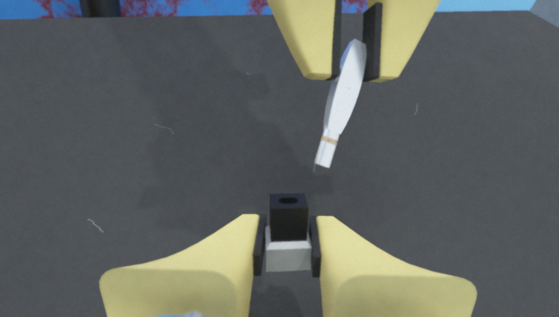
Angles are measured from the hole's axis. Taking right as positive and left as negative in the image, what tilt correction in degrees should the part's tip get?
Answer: 14°

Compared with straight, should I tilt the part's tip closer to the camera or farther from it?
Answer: Farther from the camera.

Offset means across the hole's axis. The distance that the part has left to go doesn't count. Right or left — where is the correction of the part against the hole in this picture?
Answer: Left

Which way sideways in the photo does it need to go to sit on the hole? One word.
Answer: left

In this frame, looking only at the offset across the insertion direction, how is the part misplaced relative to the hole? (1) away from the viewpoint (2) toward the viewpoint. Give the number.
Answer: 1
